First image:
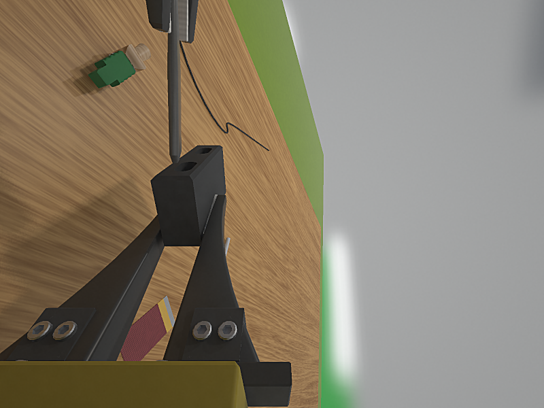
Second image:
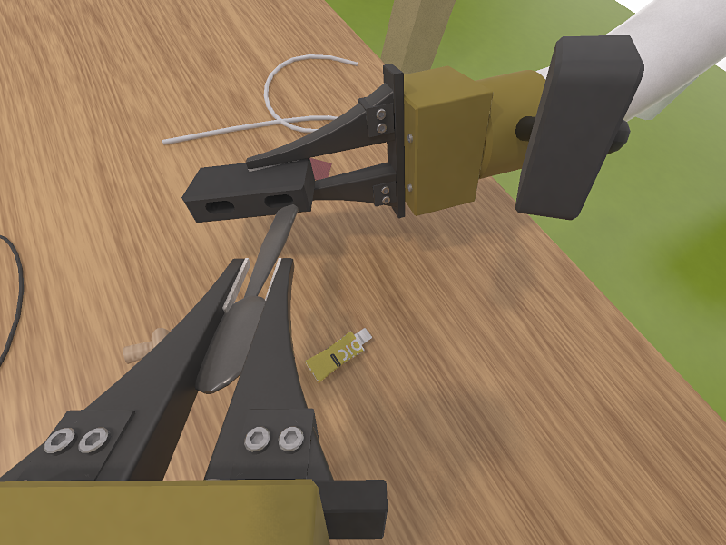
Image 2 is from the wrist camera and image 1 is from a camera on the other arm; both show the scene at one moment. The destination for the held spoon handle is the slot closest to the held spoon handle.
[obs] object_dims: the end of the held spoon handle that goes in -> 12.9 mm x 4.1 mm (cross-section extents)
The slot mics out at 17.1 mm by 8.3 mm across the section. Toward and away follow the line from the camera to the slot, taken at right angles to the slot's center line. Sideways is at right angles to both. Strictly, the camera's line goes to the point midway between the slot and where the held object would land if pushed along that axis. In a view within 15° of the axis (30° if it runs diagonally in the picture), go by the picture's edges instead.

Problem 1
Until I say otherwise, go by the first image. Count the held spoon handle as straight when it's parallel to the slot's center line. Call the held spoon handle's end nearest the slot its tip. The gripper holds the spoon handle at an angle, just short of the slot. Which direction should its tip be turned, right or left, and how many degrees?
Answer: Right, 8 degrees
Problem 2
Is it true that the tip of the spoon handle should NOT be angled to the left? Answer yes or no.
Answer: yes
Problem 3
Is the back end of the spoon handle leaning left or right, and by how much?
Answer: Right, 8°
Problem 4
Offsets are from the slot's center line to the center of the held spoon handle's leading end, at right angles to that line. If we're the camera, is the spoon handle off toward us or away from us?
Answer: toward us
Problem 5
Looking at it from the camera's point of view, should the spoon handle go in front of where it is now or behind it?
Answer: behind
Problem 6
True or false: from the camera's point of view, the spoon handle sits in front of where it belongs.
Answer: True
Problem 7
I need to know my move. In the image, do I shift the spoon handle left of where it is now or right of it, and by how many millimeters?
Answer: Right of it, 4.2 mm
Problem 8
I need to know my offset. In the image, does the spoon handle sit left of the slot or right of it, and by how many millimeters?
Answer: Left of it, 4.2 mm
